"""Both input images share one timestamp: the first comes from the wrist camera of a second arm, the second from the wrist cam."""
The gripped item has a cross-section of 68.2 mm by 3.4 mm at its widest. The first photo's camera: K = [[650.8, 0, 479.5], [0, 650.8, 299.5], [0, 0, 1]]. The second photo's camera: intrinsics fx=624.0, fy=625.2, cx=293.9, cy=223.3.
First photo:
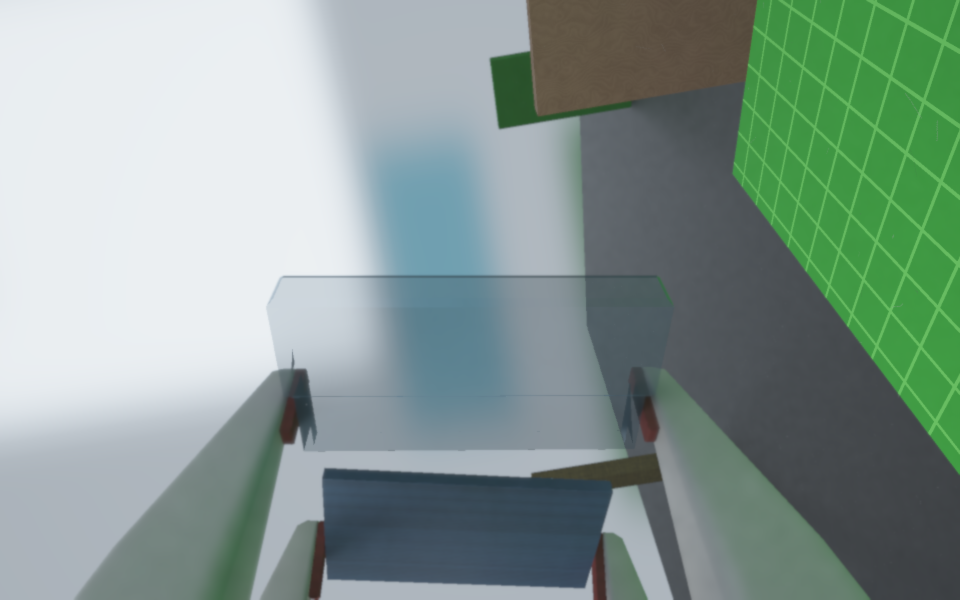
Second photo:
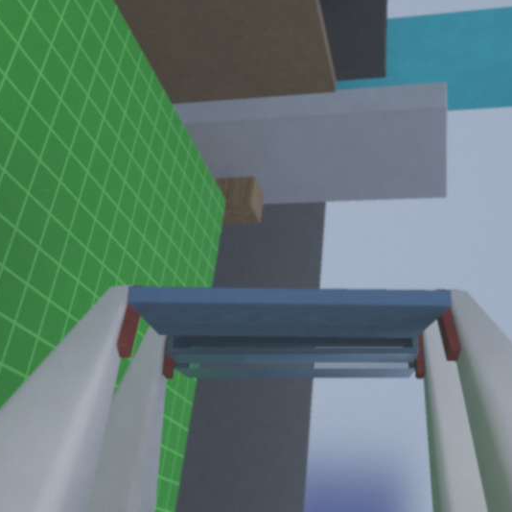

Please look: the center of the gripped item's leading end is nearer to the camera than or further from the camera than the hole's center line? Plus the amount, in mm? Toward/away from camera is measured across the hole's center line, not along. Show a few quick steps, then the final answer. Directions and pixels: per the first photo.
Leading end at [469, 479], hole at [470, 438]
Gap along the axis ≈ 13.2 mm
Pushed straight in, it lands at [470, 438]
Its miss has a component of 0.0 px further from the camera
Scale that way ≈ 3.23 px/mm
Offset = 0.0 / 3.23 = 0.0 mm
Answer: 0.0 mm
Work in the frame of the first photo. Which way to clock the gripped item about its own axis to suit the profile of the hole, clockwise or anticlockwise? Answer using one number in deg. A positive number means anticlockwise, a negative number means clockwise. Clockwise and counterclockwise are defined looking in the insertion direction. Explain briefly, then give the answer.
Across its leading end, its midline runs from [323, 472] to [612, 485]
Matched to the hole, that would run from [323, 472] to [612, 485]
So it's rolled about 0°
Answer: 0
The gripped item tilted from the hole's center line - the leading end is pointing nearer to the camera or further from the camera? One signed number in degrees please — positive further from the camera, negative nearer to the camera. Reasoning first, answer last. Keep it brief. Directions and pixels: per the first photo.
Leading end at [469, 479]
30 mm back along its center line: [460, 560]
If it were straight, that would be at [469, 558]
The difference has a component of 1.9 px nearer to the camera
At about 3.38 px/mm, that's 1.9 / 3.38 = 0.6 mm
Its tail end leans asin(0.6 / 30) = 1° that way, so its leading end points further from the camera
Answer: 1
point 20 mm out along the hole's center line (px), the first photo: [469, 498]
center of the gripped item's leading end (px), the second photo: [288, 330]
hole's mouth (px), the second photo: [291, 340]
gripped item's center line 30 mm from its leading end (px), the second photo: [289, 304]
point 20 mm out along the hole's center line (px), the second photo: [286, 325]
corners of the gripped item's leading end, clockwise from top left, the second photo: [160, 322], [414, 325], [415, 338], [159, 335]
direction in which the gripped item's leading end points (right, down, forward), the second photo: [-0.02, 0.35, 0.94]
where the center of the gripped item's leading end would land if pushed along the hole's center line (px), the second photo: [291, 340]
